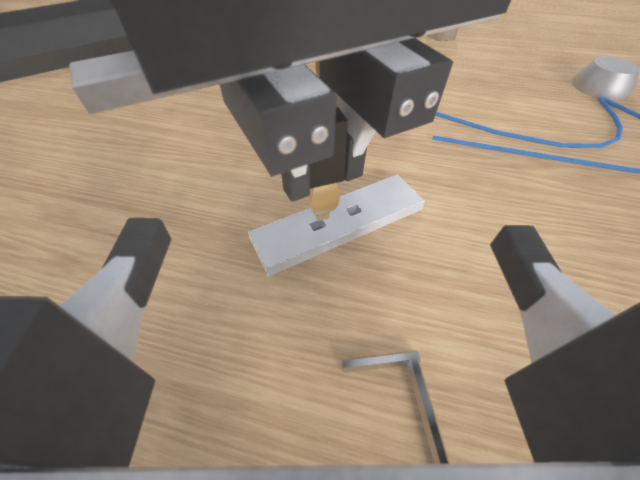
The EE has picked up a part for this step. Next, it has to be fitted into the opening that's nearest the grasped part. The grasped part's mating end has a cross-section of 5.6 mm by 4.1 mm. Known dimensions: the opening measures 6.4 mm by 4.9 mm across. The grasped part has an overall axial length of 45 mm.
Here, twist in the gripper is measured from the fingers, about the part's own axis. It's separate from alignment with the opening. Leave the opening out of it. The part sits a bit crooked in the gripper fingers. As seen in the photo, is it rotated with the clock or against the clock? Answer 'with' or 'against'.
with

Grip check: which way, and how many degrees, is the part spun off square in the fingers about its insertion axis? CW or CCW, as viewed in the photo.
CW 10°

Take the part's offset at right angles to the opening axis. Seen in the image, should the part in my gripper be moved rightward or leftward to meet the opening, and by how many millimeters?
Leftward, 1.8 mm

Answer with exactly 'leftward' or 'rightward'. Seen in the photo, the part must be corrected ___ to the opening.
leftward

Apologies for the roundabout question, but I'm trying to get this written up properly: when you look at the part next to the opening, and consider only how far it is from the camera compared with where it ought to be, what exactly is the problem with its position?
It's too close to the camera

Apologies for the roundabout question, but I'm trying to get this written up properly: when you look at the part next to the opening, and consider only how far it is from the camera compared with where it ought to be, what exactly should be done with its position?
Move it farther from the camera

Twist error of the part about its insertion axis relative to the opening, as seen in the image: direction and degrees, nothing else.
clockwise 10°

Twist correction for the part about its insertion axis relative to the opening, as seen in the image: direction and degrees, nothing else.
counterclockwise 10°

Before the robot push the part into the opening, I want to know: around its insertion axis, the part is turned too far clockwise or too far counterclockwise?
Too far clockwise
